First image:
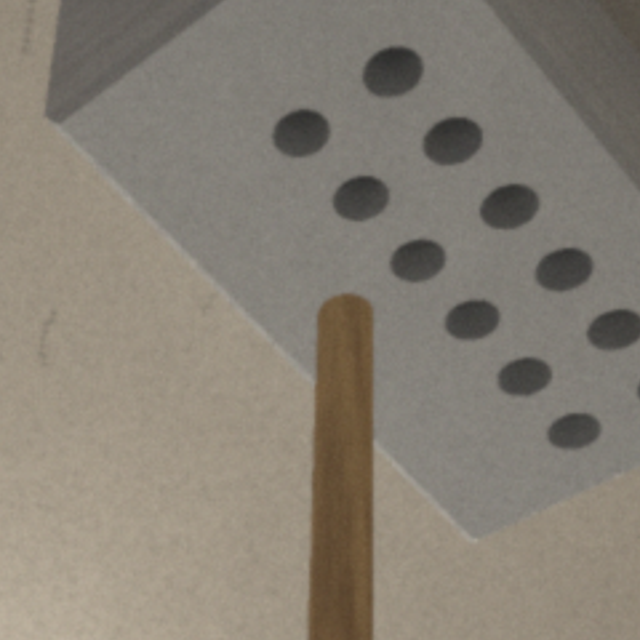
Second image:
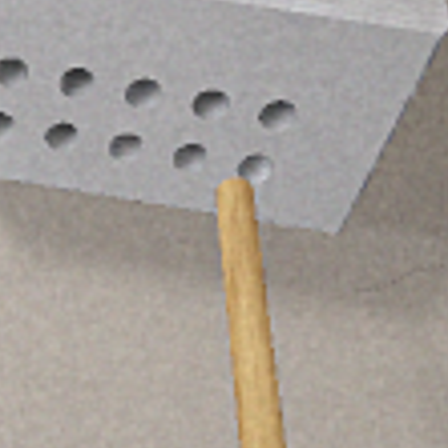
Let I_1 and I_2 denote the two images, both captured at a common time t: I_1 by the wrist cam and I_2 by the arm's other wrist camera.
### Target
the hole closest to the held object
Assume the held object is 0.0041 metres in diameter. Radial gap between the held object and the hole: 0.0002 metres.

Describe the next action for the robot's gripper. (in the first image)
Shift the held object 0.0016 m right and 0.0015 m farther from the camera. Then slide it straight in.
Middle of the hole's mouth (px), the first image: (360, 198)
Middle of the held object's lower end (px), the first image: (345, 315)
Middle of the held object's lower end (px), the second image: (234, 192)
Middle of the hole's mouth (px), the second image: (210, 105)
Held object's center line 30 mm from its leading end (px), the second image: (255, 381)
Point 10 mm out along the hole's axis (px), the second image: (213, 154)
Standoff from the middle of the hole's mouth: 0.0170 m
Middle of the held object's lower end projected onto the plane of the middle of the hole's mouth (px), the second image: (229, 104)
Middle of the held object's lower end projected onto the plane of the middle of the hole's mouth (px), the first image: (340, 186)
